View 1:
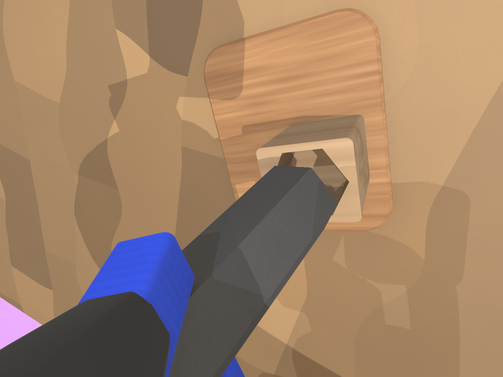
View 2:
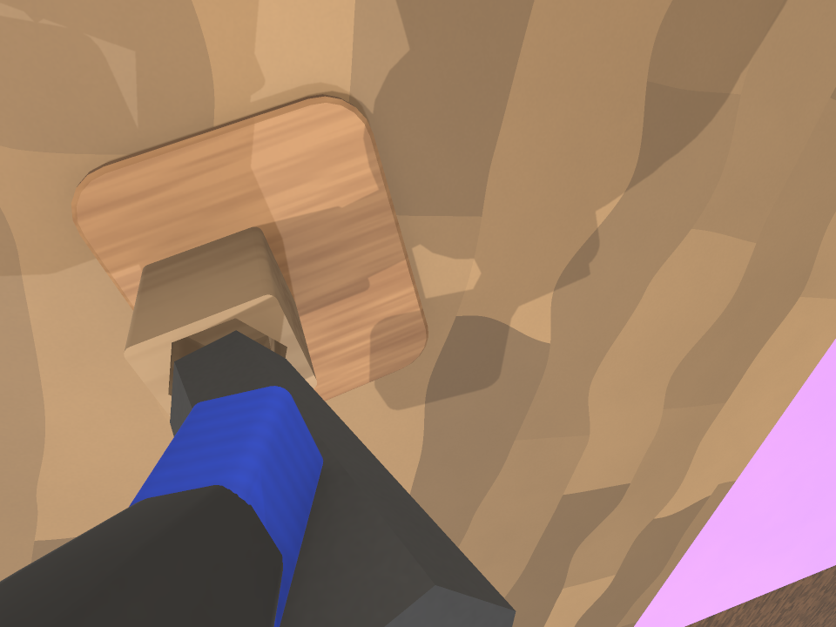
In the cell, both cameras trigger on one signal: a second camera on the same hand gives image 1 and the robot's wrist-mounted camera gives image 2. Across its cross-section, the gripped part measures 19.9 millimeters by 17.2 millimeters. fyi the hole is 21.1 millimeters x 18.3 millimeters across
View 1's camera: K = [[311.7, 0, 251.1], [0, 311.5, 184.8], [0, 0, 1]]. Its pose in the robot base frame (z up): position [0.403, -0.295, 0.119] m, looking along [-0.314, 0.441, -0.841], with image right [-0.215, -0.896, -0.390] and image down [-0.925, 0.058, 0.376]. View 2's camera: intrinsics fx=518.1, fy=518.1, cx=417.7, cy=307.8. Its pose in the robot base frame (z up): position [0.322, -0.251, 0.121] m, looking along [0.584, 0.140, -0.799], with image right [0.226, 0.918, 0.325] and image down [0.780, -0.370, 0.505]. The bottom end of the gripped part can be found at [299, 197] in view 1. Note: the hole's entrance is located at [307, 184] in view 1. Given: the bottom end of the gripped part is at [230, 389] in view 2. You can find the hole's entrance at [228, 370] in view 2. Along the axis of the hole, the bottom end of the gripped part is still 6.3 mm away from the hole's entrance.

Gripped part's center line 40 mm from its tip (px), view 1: [184, 330]
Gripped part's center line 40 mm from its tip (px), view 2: [320, 546]
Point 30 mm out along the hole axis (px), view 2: [236, 514]
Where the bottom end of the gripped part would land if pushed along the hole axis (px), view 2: [229, 365]
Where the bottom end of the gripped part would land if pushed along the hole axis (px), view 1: [306, 187]
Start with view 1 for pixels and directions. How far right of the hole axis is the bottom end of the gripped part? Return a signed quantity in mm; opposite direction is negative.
-0.2
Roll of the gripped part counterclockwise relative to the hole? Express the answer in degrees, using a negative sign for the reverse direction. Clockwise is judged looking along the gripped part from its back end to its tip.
-1.1
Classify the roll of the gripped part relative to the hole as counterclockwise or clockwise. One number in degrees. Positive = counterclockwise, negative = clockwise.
-1.1
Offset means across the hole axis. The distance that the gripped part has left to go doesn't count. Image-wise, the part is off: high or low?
Low
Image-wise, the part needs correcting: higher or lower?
Higher
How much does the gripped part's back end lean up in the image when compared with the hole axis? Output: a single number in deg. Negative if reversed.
-12.5
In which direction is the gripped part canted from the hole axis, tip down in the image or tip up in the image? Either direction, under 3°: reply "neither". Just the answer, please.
Up
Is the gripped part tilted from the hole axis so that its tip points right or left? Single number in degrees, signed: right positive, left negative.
12.7
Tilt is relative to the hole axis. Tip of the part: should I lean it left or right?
Left.
